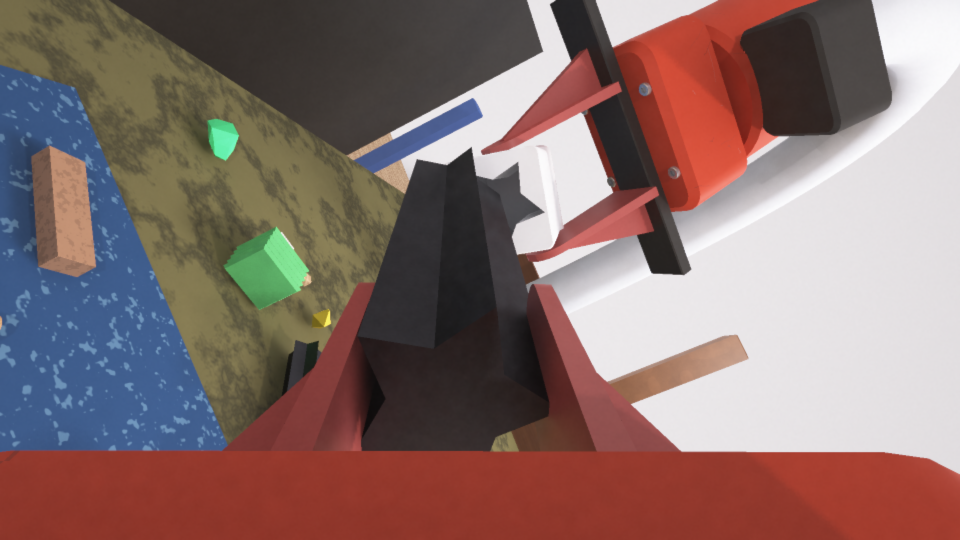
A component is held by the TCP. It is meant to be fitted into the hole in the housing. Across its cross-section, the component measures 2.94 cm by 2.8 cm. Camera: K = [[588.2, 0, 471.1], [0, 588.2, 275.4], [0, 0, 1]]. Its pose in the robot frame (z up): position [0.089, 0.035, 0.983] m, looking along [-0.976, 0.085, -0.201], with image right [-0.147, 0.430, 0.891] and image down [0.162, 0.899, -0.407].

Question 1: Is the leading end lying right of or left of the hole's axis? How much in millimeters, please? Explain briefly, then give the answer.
Leading end at (453, 190), hole at (497, 205)
Gap along the axis ≈ 4.3 mm
Pushed straight in, it lands at (455, 189)
Its miss has a component of 41.7 px left
Scale that way ≈ 2.93 px/mm
Offset = 41.7 / 2.93 = 14.2 mm
So: left, 14.2 mm

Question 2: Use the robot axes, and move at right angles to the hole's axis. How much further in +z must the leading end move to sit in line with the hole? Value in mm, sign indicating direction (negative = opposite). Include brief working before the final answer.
Move right ≈ 14.2 mm, along [0.04, 0.44, 0.90]
Move down in the image ≈ 5.3 mm, along [-0.02, 0.90, -0.44]
z: 14.2 × 0.9 + 5.3 × -0.44 = 10.4 mm
So: 10.4

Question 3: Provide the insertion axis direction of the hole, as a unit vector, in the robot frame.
[-1.00, 0.00, 0.05]

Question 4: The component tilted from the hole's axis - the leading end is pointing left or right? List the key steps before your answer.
Leading end at (453, 190)
50 mm back along its center line: (452, 236)
If it were straight, that would be at (408, 198)
The difference has a component of 41.0 px right
At about 3.89 px/mm, that's 41.0 / 3.89 = 10.5 mm
Its tail end leans asin(10.5 / 50) = 12° that way, so its leading end points left
So: left

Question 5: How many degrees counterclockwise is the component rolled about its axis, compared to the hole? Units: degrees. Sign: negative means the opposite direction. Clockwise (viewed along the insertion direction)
1

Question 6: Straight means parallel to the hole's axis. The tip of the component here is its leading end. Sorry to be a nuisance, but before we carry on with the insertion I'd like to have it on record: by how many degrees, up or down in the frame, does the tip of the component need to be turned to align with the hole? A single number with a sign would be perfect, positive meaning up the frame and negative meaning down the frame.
-11°

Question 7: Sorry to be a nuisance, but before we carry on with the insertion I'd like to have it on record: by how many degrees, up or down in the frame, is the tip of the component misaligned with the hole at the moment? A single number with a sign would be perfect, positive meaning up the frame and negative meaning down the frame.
+11°

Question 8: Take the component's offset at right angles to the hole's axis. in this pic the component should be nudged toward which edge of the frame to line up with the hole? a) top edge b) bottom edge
b

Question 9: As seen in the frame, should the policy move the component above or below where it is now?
Below

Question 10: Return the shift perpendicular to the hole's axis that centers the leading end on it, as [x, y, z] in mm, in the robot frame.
[0.5, 11.0, 10.5]

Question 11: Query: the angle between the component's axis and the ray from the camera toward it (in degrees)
13°

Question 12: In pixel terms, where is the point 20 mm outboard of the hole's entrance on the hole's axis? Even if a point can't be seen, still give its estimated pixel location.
(487, 210)

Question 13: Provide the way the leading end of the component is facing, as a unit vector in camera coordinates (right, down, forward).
[-0.03, -0.37, 0.93]

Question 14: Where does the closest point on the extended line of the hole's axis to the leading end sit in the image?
(495, 206)
